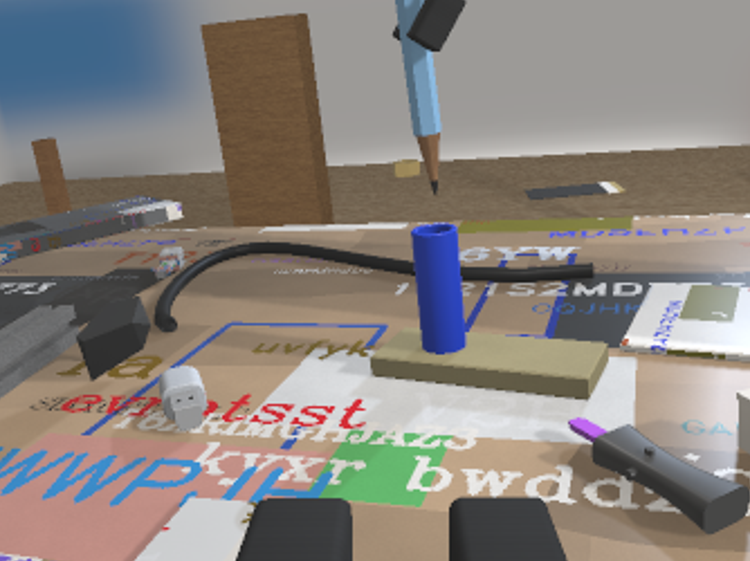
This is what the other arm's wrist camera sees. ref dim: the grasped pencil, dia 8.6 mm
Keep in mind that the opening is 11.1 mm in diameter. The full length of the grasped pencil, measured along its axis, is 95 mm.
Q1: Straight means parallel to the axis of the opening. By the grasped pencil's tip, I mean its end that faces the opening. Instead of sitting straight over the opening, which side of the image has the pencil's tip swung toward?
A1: Right

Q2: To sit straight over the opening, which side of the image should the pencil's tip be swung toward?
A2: Left

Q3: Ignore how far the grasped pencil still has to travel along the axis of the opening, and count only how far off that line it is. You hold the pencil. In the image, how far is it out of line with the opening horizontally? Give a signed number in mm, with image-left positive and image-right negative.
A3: -1.5 mm
